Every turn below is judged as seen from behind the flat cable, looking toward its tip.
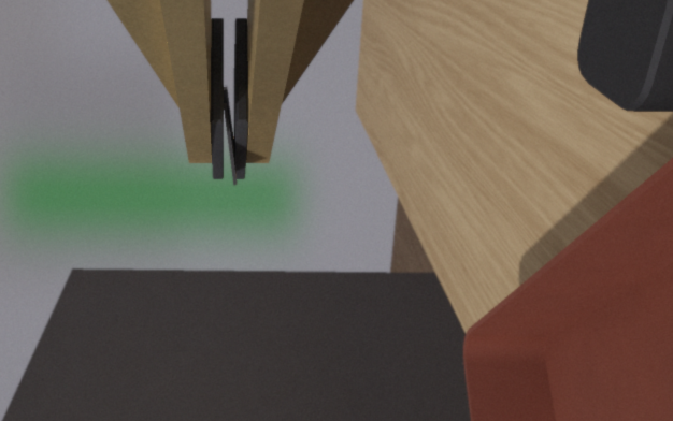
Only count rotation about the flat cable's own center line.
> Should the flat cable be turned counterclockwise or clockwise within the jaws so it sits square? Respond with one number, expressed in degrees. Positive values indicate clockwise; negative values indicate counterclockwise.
7
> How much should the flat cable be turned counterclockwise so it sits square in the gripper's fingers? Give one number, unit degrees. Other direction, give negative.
-7
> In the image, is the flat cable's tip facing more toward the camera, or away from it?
away
